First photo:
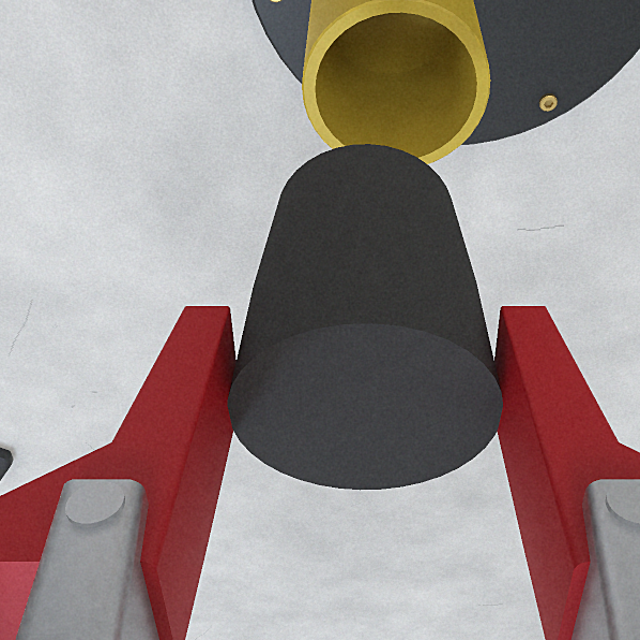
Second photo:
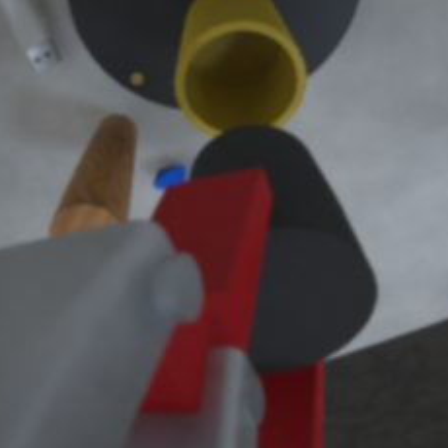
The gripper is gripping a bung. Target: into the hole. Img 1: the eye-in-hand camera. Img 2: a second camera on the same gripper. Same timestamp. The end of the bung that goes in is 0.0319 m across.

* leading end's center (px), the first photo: x=365, y=220
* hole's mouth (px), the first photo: x=395, y=92
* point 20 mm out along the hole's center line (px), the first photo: x=399, y=148
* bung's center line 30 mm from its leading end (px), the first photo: x=365, y=364
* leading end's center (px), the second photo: x=253, y=181
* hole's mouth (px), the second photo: x=241, y=84
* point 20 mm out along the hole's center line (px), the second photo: x=245, y=112
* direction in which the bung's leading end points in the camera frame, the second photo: [-0.20, -0.70, 0.69]
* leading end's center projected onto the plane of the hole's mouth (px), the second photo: x=241, y=104
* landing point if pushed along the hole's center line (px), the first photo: x=365, y=84
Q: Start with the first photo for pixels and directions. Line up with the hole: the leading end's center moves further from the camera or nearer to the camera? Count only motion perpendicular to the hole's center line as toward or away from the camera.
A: further
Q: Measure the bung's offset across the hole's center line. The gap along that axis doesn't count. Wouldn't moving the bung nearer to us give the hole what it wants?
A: No
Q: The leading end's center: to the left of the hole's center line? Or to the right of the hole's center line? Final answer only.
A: left
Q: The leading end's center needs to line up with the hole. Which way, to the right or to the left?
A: right
